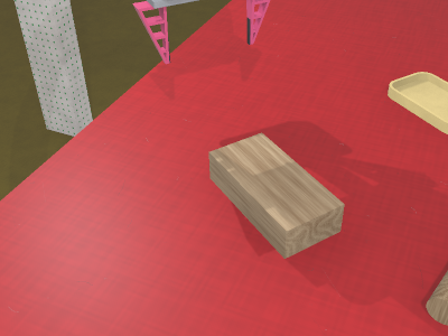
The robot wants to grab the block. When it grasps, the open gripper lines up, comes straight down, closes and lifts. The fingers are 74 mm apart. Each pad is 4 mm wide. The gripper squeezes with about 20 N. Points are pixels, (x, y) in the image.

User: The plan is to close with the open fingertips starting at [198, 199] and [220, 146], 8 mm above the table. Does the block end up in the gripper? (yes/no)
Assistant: no
